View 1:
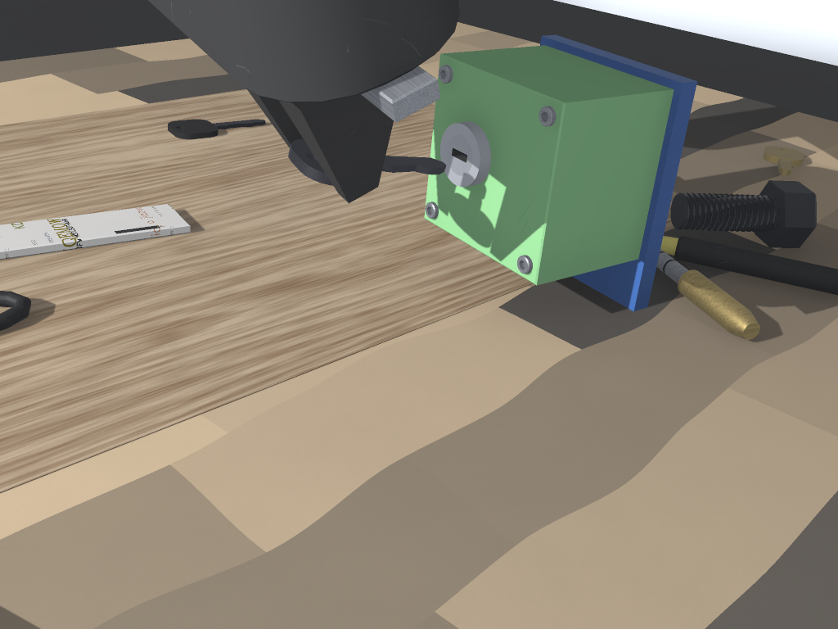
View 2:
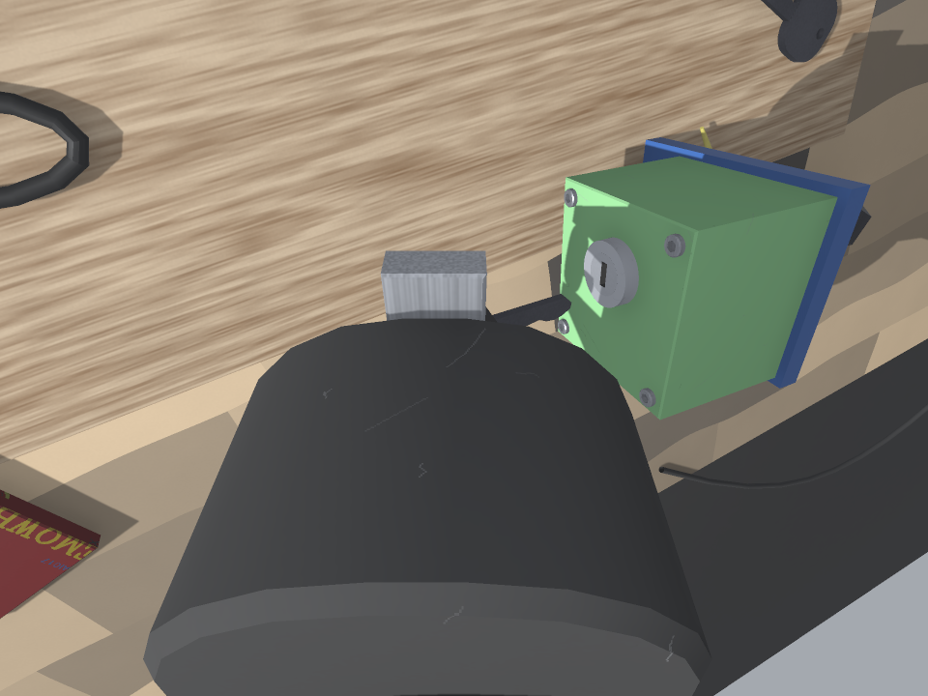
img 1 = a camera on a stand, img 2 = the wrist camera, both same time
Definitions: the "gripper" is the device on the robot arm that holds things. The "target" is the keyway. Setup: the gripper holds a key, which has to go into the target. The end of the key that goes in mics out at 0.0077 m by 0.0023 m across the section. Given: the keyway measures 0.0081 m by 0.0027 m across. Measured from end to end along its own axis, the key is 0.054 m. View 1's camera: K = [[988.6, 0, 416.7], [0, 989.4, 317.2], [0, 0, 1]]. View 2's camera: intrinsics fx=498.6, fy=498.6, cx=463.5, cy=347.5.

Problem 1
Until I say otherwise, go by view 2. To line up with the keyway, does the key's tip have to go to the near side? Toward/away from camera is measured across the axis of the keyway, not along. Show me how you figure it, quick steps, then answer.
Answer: View 2: tip at (568, 303), keyway at (603, 274)
View 1: tip at (443, 166), keyway at (459, 155)
Let g be the gap along the axis, d the offset away from view 2's camera, and s the offset downward in view 2
s ≈ 5.9 mm
In view 2 it looks 12.1 mm out along the axis: 0.83 g + 0.56 d - 0.01 s = 12.1
In view 1 it looks 2.9 mm across the axis (down is positive): 0.99 d - 0.15 s = 2.9
Solving: g = 12.1 mm, d = 3.8 mm
Answer: Yes
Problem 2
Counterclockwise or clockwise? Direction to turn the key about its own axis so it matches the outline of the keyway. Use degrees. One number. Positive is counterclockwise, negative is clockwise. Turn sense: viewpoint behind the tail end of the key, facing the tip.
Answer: 9
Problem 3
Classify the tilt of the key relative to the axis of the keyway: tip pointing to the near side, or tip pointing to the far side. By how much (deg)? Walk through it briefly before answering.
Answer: If it were straight, the key would be seen about 61° from end-on
It's seen about 52° from end-on
Its tail end leans 61 - 52 = 9° to the near side, so its tip points to the far side
Answer: Far side, 9 deg
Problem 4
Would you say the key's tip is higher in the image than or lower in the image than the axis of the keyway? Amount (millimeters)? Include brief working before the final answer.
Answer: Tip at (568, 303), keyway at (603, 274)
Gap along the axis ≈ 12.1 mm
Pushed straight in, it lands at (601, 294)
Its miss has a component of 18.8 px toward the bottom of the picture
Scale that way ≈ 3.17 px/mm
Offset = 18.8 / 3.17 = 5.9 mm
Answer: Lower, 5.9 mm
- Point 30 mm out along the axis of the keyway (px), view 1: (385, 166)
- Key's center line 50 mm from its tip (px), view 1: (308, 161)
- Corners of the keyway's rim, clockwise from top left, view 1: (452, 147), (467, 155), (466, 162), (451, 155)
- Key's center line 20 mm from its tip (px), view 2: (516, 320)
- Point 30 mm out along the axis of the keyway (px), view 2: (517, 296)
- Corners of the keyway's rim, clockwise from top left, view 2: (602, 261), (607, 264), (604, 288), (599, 284)
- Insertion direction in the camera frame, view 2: [0.92, -0.26, 0.29]
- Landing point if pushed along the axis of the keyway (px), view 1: (472, 162)
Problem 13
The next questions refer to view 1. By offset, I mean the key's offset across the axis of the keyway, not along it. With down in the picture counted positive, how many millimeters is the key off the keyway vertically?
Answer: 2.9 mm
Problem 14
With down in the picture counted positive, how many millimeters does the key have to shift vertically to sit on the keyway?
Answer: -2.9 mm
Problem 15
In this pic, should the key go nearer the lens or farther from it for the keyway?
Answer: Farther
